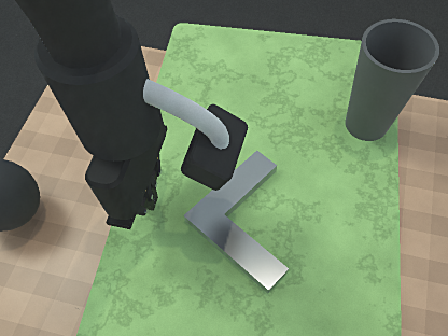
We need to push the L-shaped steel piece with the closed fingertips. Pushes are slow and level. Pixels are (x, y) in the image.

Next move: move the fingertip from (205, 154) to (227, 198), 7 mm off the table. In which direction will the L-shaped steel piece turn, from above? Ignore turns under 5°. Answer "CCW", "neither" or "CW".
neither
